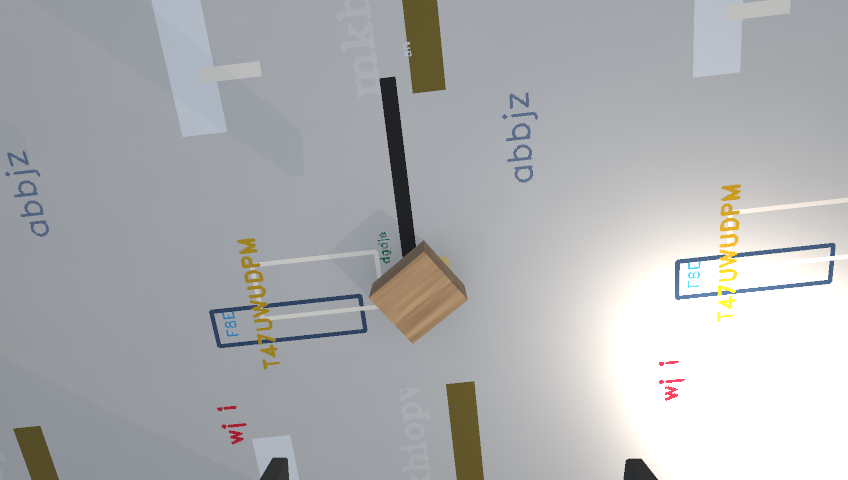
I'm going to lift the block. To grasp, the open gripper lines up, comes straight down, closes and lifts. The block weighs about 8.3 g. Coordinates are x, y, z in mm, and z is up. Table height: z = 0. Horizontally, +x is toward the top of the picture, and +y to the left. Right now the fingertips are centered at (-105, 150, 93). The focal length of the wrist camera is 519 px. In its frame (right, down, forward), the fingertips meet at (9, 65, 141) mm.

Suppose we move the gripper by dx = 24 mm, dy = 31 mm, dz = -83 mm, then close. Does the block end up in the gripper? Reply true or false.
true

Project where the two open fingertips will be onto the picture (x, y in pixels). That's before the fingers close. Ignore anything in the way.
(260, 289) and (479, 290)

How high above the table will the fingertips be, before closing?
10 mm

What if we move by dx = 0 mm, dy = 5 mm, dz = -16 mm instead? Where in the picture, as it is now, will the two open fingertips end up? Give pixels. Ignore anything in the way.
(285, 441) and (586, 442)

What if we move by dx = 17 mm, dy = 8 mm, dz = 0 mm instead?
(253, 425) and (598, 426)

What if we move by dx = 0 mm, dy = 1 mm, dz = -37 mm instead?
(313, 402) and (579, 403)

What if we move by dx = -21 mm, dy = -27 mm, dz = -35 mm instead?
(395, 458) and (655, 459)

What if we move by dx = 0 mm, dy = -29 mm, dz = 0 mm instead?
(396, 478) and (730, 479)

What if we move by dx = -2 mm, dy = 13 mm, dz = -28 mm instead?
(269, 423) and (549, 424)

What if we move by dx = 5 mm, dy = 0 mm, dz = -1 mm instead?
(289, 460) and (623, 461)
